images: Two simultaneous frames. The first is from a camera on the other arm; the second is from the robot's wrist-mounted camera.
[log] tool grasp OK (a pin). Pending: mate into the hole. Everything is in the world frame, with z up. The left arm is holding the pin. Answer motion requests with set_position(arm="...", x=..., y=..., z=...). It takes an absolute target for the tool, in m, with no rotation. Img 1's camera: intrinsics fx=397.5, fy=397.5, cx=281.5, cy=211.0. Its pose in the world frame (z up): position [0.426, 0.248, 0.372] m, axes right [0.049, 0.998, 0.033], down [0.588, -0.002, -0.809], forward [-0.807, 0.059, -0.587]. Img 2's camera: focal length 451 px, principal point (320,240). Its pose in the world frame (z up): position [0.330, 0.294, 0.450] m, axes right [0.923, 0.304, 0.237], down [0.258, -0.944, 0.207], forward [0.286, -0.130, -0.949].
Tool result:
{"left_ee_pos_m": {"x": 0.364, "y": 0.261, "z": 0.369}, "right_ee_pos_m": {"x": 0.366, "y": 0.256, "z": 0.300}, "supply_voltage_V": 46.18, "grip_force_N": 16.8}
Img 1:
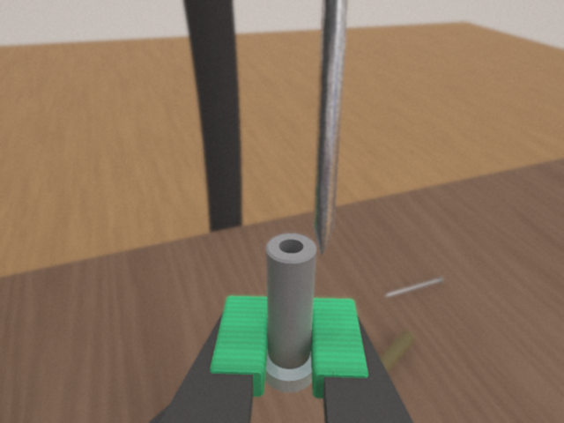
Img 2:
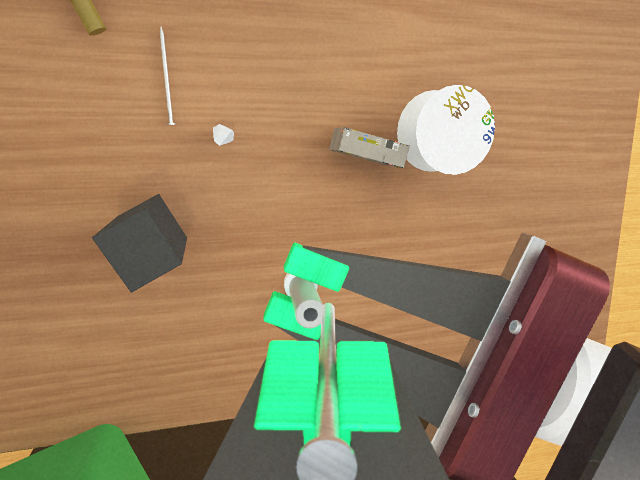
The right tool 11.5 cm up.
set_position(arm="right", x=0.366, y=0.256, z=0.415)

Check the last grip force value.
16.8 N
